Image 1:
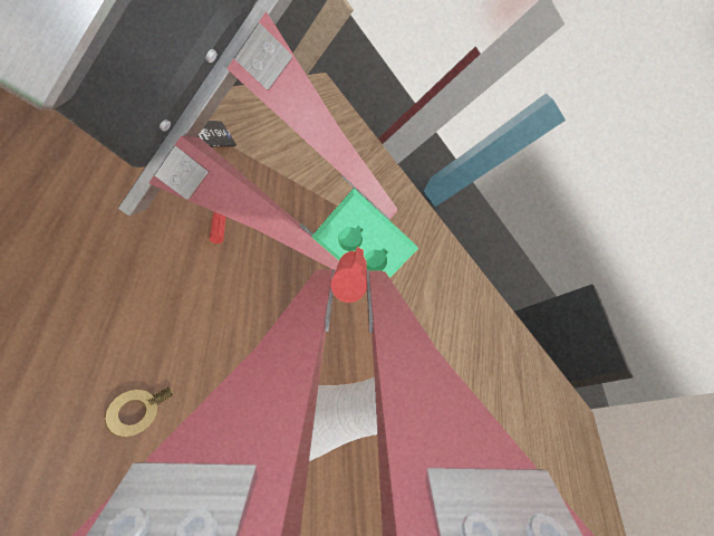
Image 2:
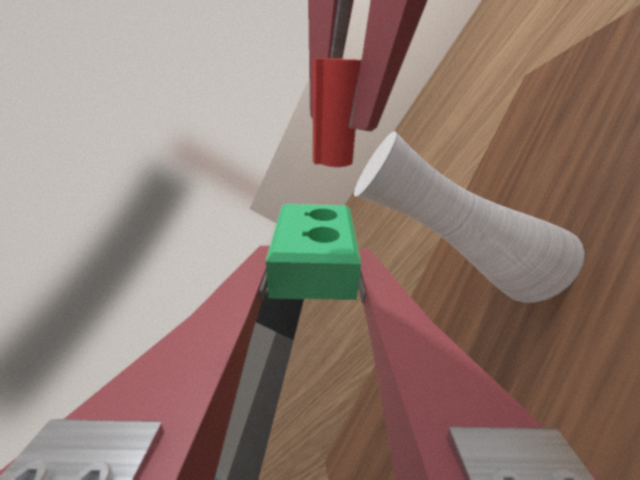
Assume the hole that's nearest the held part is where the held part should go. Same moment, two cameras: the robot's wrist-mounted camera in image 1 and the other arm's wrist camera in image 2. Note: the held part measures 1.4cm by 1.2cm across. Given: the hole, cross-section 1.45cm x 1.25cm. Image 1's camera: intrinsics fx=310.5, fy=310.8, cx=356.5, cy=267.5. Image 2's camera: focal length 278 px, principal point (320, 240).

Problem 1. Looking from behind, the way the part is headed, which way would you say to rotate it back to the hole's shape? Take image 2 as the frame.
Clockwise.
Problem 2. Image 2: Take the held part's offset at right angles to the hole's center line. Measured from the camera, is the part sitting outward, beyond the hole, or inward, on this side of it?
Outward
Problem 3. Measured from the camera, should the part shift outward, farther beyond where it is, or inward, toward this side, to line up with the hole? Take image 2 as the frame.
Inward
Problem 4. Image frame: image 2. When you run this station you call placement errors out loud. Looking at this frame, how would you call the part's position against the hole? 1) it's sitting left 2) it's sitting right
2
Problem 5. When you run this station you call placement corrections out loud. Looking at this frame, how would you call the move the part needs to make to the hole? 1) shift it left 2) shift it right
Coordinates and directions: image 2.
1
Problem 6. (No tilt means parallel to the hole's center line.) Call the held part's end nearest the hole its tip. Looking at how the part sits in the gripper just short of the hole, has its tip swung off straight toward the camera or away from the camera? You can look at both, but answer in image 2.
Its tip has swung 3° away from the camera.
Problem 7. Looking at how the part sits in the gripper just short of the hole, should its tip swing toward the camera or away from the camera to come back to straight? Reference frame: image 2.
Its tip should swing 3° toward the camera.
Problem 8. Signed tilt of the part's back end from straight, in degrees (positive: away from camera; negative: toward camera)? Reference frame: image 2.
-3°
